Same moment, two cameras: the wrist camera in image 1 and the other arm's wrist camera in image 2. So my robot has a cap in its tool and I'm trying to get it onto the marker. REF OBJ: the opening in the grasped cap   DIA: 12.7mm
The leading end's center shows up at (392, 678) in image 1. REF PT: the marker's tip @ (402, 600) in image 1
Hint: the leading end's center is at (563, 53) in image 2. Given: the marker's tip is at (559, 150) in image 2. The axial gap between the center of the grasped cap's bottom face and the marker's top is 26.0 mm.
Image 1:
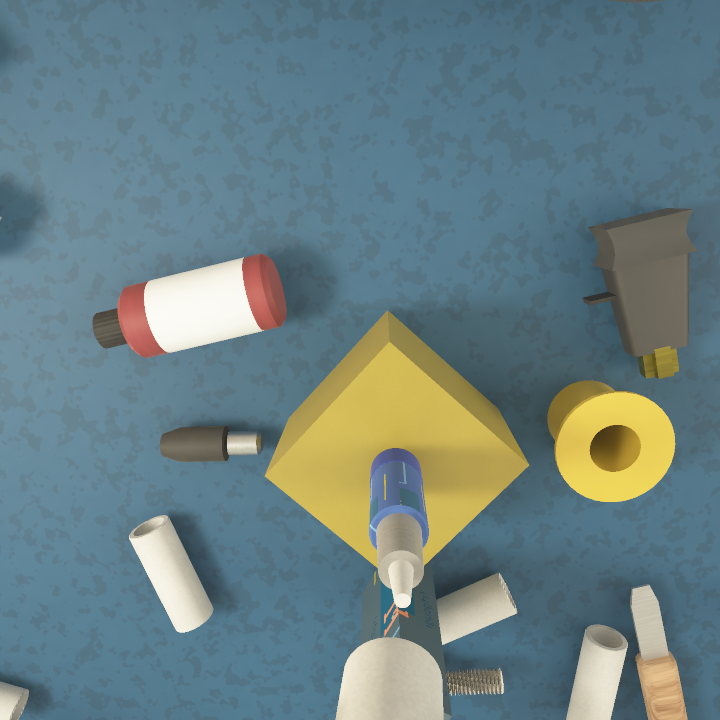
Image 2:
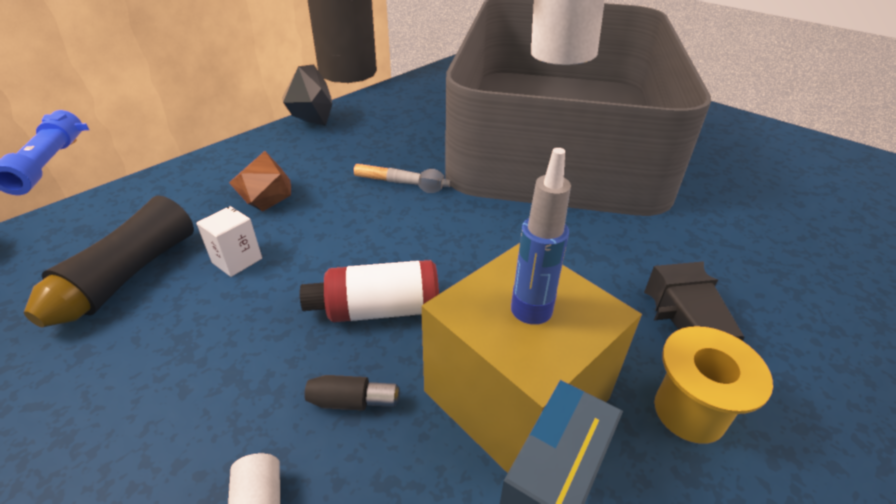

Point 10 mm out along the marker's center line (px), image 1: (404, 632)
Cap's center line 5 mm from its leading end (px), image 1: (391, 701)
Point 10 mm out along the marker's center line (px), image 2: (564, 118)
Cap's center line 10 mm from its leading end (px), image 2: (567, 11)
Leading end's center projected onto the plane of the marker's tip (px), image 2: (549, 145)
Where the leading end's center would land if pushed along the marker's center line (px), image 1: (390, 587)

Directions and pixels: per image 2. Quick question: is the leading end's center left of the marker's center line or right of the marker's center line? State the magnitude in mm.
Left, 3.0 mm

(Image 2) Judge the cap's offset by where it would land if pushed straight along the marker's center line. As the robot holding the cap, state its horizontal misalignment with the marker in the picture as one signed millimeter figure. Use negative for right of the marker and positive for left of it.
+3.0 mm

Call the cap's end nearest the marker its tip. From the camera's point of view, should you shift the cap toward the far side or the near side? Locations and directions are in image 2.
The near side

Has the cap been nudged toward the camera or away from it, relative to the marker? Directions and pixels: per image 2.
Away from it

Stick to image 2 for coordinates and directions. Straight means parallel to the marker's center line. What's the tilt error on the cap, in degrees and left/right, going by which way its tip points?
4° right

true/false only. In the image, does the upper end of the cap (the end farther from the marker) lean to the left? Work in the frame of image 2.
true
